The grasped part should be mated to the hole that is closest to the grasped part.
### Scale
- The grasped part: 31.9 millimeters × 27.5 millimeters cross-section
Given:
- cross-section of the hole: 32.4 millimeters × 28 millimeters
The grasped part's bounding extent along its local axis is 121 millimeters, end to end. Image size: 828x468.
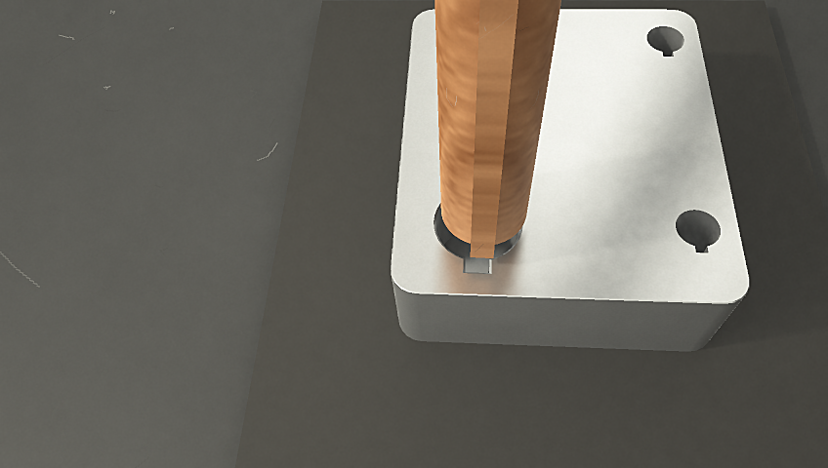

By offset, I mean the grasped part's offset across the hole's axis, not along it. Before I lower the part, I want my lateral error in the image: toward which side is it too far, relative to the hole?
The right.

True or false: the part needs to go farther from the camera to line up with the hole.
False

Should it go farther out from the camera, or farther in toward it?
Farther in toward the camera, 1 mm.
